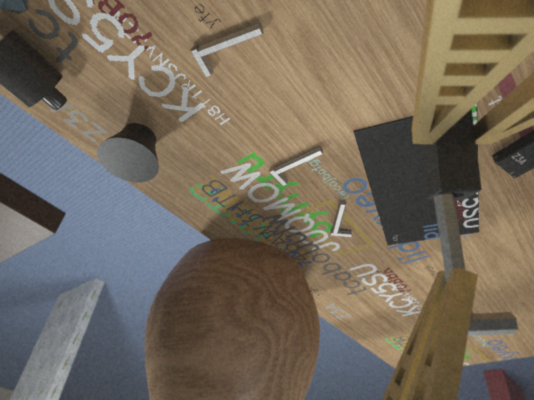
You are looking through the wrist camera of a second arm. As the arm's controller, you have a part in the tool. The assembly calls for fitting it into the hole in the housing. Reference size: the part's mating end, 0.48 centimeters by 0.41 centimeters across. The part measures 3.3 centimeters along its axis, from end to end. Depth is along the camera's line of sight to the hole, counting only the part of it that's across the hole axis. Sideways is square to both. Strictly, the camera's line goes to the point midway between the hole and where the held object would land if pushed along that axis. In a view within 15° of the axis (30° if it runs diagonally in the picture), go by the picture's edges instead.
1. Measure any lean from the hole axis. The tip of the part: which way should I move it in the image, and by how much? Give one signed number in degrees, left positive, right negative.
-3°

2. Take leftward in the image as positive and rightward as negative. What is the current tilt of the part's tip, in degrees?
3°

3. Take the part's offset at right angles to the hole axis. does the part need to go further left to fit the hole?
no

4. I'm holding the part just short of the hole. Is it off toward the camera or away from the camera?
It's off toward the camera.
